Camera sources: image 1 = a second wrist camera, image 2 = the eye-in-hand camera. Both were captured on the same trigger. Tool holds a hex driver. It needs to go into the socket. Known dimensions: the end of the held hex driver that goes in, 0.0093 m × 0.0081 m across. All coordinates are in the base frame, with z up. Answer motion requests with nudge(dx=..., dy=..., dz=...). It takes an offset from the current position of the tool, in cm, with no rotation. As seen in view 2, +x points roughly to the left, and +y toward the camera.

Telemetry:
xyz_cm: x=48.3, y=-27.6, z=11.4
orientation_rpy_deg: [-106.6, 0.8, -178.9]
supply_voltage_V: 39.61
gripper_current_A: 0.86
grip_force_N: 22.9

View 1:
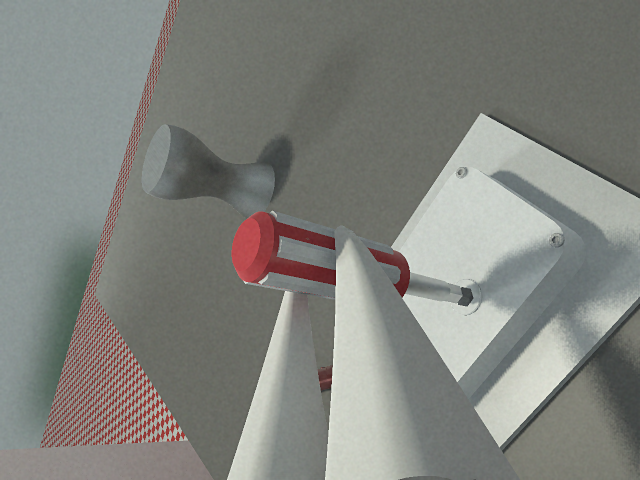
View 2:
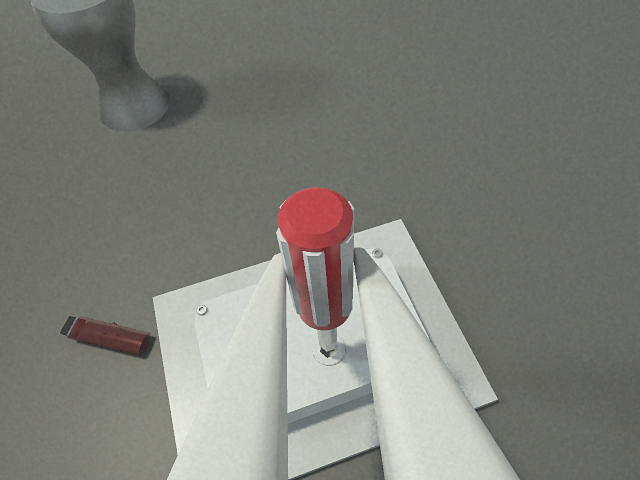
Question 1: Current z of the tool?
11.4
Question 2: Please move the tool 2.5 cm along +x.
nudge(dx=2.5, dy=0.0, dz=0.0)
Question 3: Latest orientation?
[-106.6, 0.8, -178.9]
